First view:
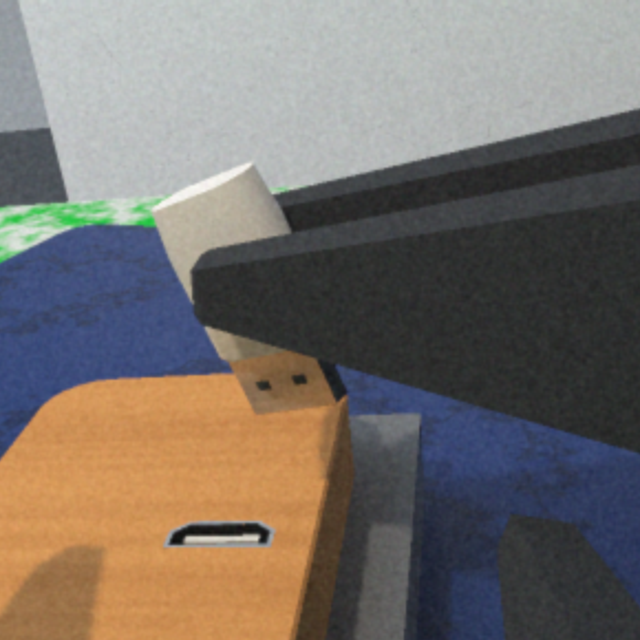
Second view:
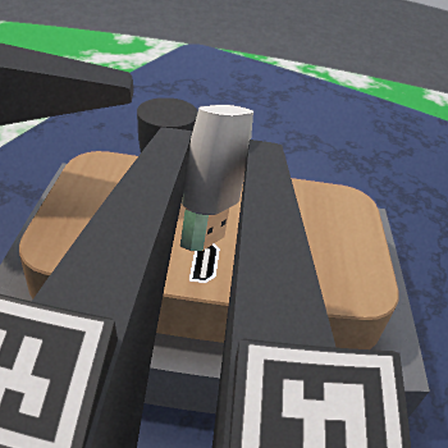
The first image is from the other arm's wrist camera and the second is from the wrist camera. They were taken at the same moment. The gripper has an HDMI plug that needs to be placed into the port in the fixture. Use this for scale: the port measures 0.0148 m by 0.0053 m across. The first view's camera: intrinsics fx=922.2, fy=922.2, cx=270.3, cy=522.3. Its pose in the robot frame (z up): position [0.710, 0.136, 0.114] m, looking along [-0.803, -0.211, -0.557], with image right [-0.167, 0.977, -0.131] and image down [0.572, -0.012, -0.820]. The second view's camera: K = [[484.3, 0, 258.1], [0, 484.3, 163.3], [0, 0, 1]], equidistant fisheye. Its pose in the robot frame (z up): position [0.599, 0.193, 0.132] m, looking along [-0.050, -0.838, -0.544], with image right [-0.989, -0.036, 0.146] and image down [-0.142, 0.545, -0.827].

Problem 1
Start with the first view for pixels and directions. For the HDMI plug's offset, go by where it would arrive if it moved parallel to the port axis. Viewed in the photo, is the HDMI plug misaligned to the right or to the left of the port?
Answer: Right
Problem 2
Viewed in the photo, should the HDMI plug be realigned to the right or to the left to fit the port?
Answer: Left
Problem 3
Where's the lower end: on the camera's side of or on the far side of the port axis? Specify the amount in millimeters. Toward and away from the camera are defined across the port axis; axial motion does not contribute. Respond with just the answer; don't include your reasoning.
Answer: camera's side, 3.7 mm
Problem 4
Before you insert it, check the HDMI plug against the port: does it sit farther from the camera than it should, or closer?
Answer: Closer
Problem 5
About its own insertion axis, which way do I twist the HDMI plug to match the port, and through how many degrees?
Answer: Counterclockwise, through 25 degrees.
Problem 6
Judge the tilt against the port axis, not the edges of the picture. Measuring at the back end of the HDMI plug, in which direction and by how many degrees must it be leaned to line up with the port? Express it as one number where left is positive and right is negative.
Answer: -17°
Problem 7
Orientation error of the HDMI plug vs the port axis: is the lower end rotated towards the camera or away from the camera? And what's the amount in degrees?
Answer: towards, 7°
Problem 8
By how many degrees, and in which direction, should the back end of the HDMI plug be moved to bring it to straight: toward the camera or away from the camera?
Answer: 7°, toward the camera
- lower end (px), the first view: (304, 401)
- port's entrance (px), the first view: (220, 534)
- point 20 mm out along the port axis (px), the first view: (196, 413)
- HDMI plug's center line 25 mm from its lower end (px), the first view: (217, 222)
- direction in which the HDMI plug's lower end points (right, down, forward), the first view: [0.43, 0.79, 0.43]
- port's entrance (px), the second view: (205, 260)
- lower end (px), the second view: (205, 241)
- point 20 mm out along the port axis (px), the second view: (211, 203)
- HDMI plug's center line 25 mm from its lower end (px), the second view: (223, 130)
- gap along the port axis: 21.0 mm
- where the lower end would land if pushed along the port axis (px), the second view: (199, 301)
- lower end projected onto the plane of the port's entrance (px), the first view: (320, 532)
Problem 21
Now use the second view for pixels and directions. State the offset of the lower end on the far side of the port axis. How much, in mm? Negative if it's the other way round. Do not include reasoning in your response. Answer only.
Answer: -14.8
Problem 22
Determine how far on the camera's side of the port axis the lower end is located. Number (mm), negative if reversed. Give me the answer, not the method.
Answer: 14.8
